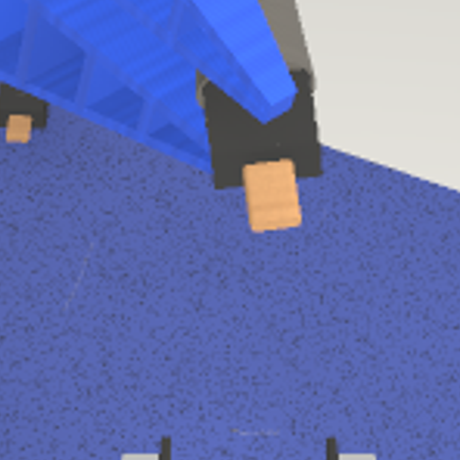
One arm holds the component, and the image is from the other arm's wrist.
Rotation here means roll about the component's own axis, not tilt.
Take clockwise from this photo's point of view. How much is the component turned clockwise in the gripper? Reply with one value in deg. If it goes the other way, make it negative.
-17.6
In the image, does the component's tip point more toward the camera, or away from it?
toward
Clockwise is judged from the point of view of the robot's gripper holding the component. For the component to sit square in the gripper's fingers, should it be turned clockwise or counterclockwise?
counterclockwise
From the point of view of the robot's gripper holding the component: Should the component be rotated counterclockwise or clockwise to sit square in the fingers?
counterclockwise
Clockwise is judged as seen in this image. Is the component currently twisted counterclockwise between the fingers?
yes
